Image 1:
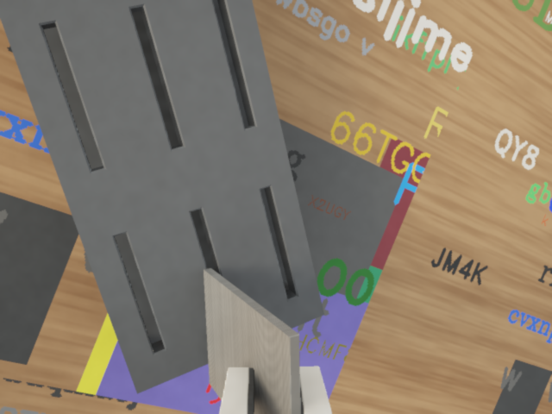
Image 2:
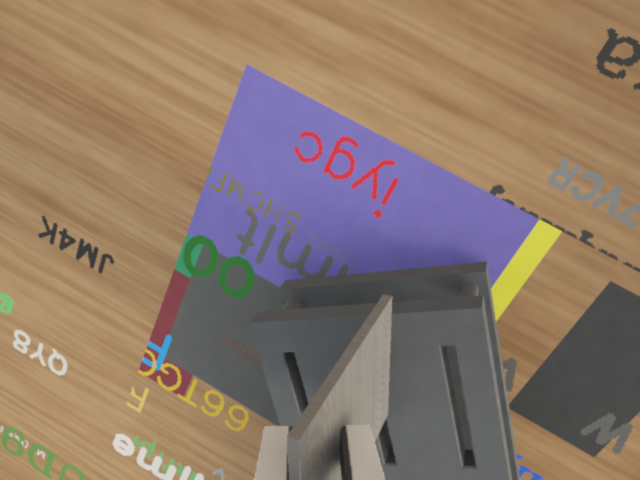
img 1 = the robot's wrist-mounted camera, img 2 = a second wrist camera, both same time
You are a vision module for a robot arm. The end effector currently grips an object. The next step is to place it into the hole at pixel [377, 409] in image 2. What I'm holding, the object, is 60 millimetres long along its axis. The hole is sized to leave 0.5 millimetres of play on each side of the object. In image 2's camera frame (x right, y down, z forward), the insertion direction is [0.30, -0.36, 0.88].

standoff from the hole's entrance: 1 mm
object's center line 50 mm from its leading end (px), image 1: [276, 397]
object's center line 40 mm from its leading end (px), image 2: [334, 449]
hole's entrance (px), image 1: [213, 269]
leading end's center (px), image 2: [385, 356]
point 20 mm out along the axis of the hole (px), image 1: [229, 288]
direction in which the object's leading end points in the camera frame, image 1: [-0.45, -0.14, 0.88]
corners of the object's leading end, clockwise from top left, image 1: [203, 269], [210, 267], [216, 381], [209, 383]
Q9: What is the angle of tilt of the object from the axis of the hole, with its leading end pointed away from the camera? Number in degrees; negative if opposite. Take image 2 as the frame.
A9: -3
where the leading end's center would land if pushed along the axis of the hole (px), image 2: [386, 355]
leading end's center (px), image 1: [209, 326]
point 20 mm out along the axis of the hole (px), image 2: [361, 454]
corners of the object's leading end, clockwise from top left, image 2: [383, 294], [392, 295], [388, 413], [379, 411]
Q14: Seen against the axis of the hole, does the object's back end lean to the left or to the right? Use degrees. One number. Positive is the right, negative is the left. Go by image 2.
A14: -5
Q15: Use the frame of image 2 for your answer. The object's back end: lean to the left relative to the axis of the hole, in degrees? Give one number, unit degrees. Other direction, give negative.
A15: 5
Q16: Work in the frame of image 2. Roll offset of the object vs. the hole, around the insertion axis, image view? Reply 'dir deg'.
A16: cw 13
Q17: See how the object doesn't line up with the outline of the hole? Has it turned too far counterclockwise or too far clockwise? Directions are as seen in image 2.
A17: clockwise
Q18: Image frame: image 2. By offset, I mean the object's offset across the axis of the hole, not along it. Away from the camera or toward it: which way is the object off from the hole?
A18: toward
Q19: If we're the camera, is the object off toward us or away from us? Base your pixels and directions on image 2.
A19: toward us
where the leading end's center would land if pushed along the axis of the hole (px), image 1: [209, 325]
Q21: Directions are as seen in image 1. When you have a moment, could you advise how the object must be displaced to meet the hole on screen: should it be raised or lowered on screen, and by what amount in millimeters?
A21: Raised, 20 mm
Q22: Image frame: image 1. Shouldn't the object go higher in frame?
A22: Yes
